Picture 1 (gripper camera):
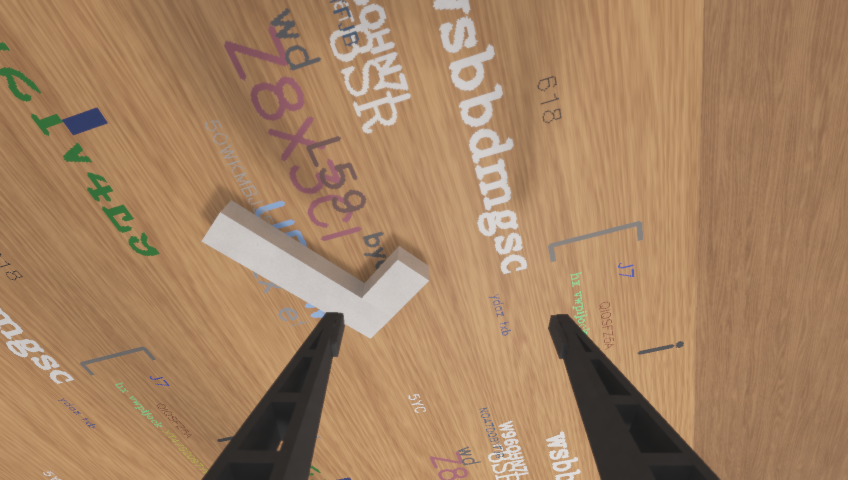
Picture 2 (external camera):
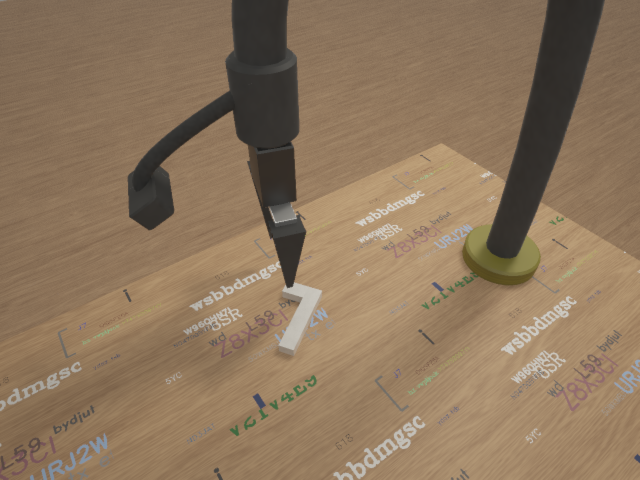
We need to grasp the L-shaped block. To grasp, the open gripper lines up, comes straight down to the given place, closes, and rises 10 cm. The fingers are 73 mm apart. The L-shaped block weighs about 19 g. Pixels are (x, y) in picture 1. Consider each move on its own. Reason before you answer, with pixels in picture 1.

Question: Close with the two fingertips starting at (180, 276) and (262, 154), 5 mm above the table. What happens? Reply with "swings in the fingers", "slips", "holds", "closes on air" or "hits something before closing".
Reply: Way in: clear.
The fingers overlap it by 7 mm from their tips.
Width at the pads: 16 mm
Once gripped, the pads press on it head-on.
Weight: about 19 g
Center of mass: (327, 275), 49 mm horizontally from the middle of where it's gripped
The pads can hold that.
Answer: holds

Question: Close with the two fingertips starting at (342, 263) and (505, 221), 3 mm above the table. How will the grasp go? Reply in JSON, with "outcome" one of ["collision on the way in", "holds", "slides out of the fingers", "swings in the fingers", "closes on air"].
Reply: Way in: a finger hits the L-shaped block at (334, 280).
Answer: {"outcome": "collision on the way in"}

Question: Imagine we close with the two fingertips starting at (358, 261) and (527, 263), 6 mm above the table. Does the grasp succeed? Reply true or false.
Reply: Way in: clear.
The fingers overlap it by 5 mm from their tips.
They only catch its edge, so the first finger pushes it aside.
Answer: false

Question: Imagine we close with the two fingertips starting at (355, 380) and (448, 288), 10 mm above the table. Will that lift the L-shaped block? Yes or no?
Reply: Way in: clear.
Between the pads: nothing. They close 6 mm to the side of it.
Answer: No
